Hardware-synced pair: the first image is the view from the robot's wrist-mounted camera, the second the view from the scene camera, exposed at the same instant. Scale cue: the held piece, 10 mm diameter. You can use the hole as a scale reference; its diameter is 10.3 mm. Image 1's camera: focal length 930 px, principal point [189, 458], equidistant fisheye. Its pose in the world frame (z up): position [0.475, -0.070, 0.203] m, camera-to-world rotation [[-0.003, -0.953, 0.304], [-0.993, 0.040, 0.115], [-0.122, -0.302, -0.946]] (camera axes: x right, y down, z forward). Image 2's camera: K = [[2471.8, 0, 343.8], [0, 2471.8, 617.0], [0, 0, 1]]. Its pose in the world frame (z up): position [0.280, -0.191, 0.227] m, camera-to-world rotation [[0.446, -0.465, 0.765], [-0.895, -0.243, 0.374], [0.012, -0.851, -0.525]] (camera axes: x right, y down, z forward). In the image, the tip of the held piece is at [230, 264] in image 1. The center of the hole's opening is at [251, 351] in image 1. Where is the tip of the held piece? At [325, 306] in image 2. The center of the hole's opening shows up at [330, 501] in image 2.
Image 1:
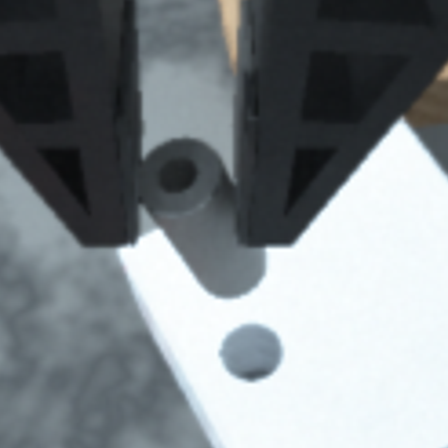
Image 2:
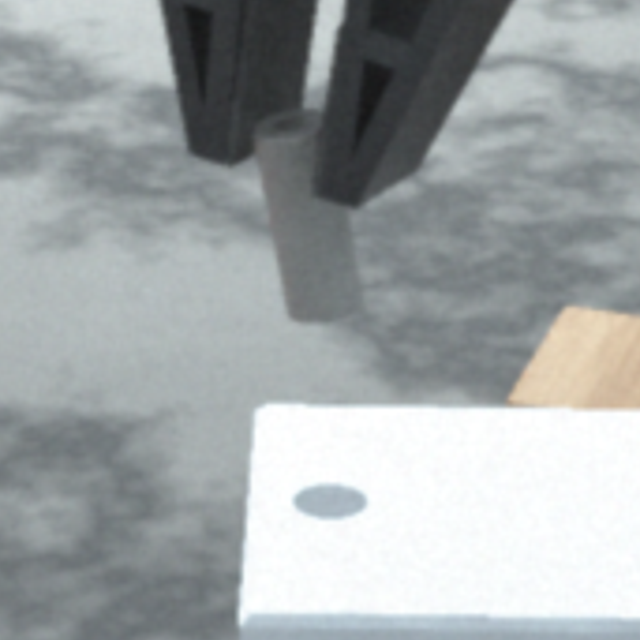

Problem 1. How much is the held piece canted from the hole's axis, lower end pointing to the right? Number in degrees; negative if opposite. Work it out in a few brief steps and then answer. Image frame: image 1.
Lower end at [230, 264]
20 mm back along its center line: [189, 194]
If it were straight, that would be at [216, 178]
The difference has a component of 29.1 px to the left
At about 8.93 px/mm, that's 29.1 / 8.93 = 3.3 mm
Its top leans asin(3.3 / 20) = 9° that way, so its lower end points to the right
Answer: 9
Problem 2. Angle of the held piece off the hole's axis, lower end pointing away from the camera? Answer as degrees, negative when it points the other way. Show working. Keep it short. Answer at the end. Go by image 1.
If it were straight, the held piece would be seen about 30° from end-on
It's seen about 27° from end-on
Its top leans 30 - 27 = 3° nearer to the camera, so its lower end points further from the camera
Answer: 3
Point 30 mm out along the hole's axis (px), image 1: [237, 257]
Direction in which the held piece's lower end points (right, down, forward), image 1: [0.27, 0.20, 0.94]
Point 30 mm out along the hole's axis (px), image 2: [332, 292]
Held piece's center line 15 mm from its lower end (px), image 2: [305, 196]
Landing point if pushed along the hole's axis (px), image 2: [324, 498]
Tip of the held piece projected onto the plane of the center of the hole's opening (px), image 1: [245, 351]
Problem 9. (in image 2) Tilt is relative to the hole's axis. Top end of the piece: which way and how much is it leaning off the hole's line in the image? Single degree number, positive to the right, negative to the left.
-10°
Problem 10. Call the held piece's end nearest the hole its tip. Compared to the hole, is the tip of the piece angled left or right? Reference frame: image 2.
Right.
